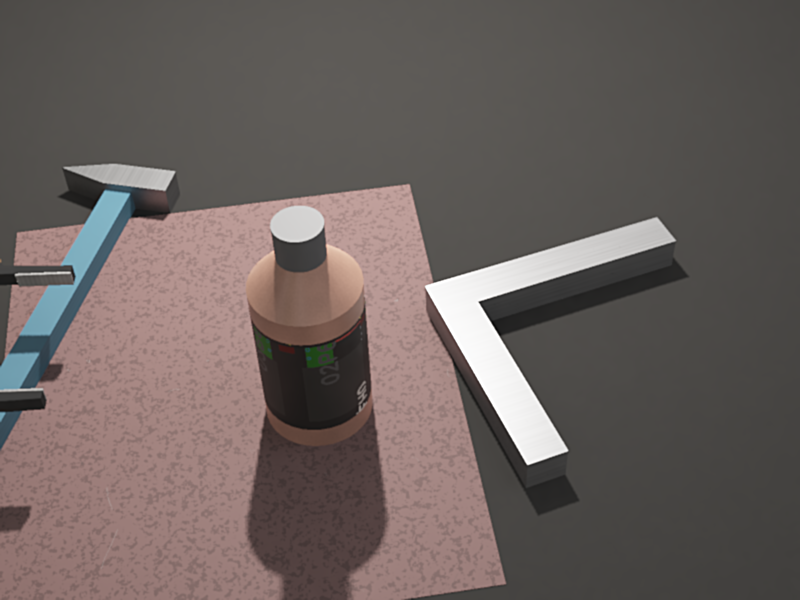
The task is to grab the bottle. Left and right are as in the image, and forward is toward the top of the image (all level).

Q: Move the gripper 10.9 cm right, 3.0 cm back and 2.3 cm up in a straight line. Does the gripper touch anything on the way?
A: No
